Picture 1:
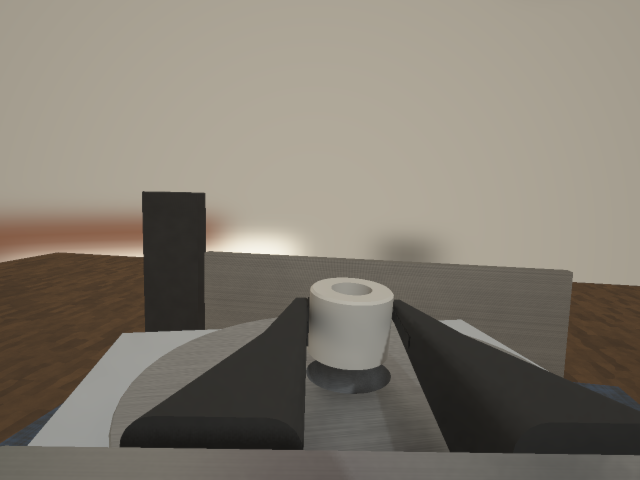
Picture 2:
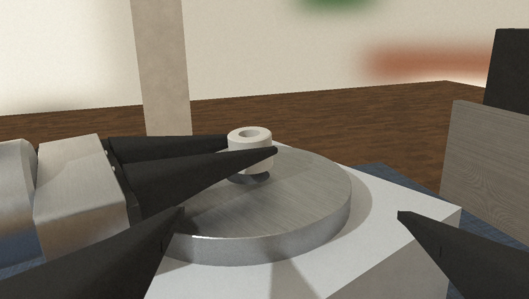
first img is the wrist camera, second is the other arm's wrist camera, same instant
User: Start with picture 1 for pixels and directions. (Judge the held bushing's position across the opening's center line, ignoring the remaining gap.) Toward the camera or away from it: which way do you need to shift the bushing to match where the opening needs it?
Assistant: Toward
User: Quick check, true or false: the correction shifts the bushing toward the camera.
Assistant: True
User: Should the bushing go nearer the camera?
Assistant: Yes
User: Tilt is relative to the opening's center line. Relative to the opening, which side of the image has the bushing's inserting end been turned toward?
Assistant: Left
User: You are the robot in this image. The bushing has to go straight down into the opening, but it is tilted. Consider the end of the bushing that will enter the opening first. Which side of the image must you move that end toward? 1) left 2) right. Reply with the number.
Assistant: 2
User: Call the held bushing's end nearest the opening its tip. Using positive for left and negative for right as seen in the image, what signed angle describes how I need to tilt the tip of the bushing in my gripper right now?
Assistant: -2°
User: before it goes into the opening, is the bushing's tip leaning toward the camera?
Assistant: no
